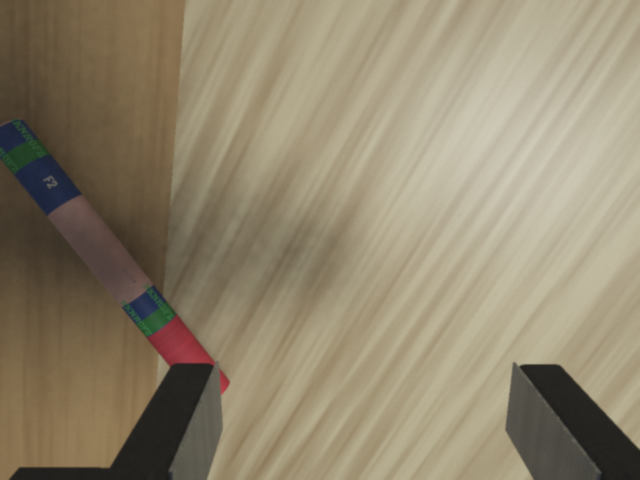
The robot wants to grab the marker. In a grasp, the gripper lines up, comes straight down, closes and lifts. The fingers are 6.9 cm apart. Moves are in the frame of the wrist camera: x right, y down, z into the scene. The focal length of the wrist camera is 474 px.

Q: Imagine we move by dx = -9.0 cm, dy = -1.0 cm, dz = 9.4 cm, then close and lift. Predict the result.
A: It's held firmly, and lifts cleanly.
